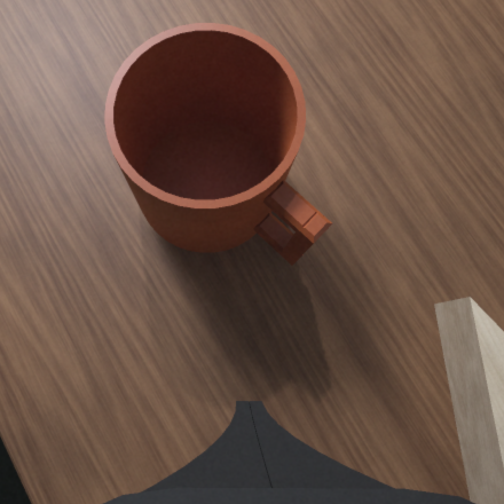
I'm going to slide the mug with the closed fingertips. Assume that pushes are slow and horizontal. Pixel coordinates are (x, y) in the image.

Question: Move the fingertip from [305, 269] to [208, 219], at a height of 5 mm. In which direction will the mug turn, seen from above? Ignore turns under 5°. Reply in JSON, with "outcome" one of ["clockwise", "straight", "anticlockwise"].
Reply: {"outcome": "clockwise"}
